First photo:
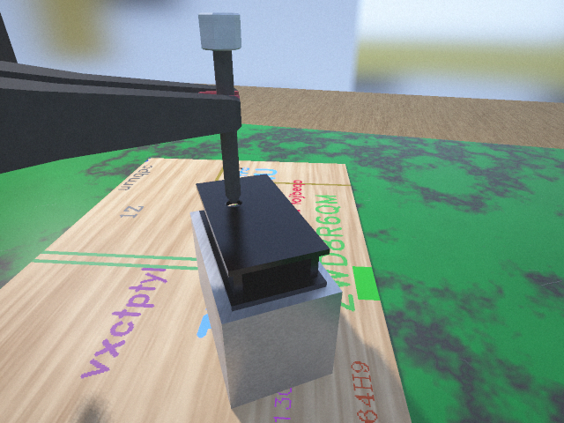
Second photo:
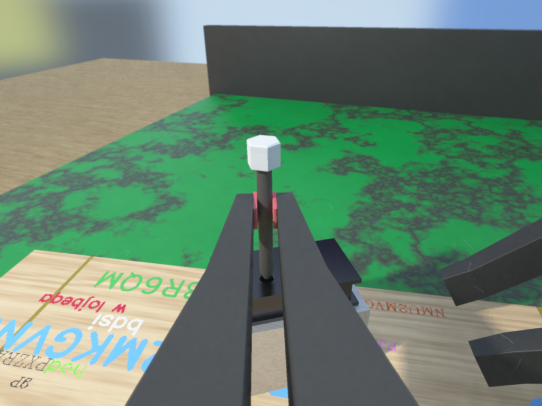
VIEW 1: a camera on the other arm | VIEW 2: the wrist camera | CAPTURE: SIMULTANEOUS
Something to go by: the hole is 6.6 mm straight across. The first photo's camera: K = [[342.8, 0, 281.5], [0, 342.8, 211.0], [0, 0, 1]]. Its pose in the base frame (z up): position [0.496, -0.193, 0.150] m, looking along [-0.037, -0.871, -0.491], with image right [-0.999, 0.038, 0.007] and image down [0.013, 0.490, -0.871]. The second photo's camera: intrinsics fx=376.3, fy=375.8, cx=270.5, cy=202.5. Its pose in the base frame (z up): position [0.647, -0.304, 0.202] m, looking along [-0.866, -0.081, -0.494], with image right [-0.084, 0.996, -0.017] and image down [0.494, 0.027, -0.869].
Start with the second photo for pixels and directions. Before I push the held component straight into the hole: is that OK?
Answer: Yes. It's lined up and straight, so push it straight in.
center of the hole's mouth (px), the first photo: (233, 202)
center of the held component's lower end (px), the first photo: (233, 202)
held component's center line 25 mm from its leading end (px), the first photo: (229, 144)
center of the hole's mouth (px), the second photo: (266, 277)
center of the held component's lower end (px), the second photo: (266, 277)
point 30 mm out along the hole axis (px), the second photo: (265, 224)
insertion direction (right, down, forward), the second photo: [0.02, 0.87, 0.49]
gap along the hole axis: 0.0002 m
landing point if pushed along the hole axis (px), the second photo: (266, 277)
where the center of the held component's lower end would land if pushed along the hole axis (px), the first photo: (233, 202)
